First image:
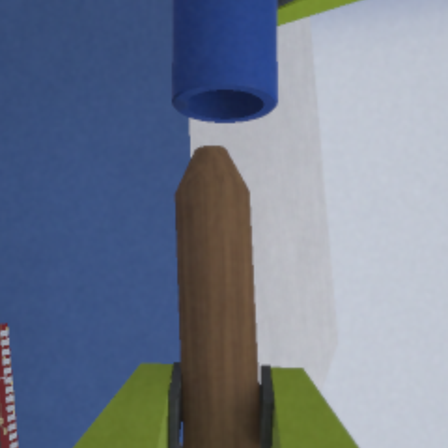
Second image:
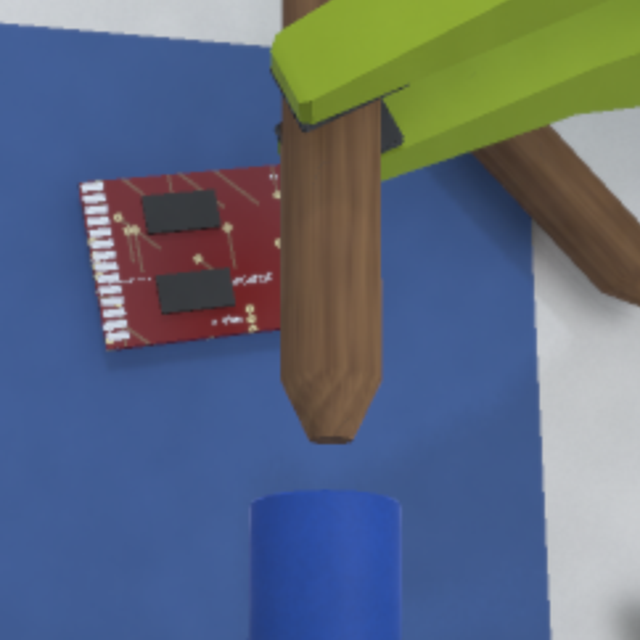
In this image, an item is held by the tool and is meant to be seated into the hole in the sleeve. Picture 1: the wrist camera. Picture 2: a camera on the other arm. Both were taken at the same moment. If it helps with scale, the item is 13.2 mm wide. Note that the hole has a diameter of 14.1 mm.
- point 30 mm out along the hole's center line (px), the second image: (325, 276)
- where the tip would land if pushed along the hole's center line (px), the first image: (210, 103)
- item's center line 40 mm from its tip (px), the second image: (330, 143)
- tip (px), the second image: (331, 440)
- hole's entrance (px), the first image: (224, 105)
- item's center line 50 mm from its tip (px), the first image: (222, 435)
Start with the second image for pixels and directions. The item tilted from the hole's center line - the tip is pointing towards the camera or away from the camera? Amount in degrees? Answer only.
away, 3 deg
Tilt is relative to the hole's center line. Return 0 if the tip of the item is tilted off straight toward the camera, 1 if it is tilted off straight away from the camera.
1
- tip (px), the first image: (210, 150)
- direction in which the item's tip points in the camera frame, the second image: [0.00, 0.99, -0.12]
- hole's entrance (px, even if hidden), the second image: (325, 503)
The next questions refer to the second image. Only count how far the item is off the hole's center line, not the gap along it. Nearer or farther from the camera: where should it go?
nearer
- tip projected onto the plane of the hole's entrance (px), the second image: (331, 507)
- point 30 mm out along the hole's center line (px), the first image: (224, 268)
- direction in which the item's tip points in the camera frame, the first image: [-0.04, -0.99, 0.16]
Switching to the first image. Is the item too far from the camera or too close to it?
Too close to the camera, by 0.7 mm.
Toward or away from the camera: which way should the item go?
Away from the camera
